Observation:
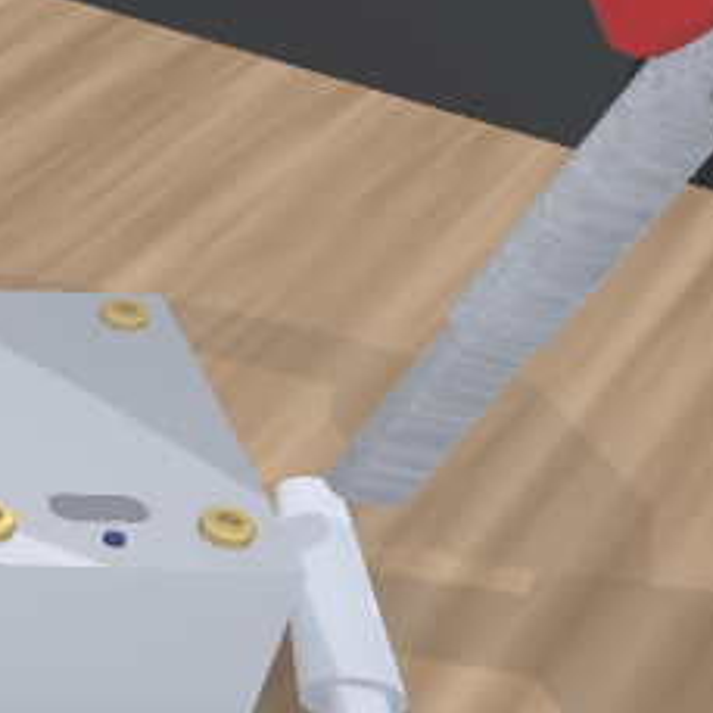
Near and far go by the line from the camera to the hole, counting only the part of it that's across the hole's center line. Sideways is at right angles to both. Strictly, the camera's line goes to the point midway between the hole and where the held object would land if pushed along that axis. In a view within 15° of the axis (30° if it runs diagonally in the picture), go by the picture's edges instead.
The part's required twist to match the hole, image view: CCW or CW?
CW
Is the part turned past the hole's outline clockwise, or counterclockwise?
counterclockwise
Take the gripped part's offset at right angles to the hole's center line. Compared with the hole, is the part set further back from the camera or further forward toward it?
Further back
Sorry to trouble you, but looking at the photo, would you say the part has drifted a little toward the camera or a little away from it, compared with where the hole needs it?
away
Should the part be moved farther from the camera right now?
No
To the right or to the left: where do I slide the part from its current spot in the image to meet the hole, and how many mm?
To the left, 20.8 mm
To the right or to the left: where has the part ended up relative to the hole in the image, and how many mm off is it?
To the right, 20.8 mm
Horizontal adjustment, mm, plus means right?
-20.8 mm
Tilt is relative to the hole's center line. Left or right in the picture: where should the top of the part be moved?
Left
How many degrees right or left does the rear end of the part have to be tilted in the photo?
16.1° left.
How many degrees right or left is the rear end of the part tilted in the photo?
16.1° right.
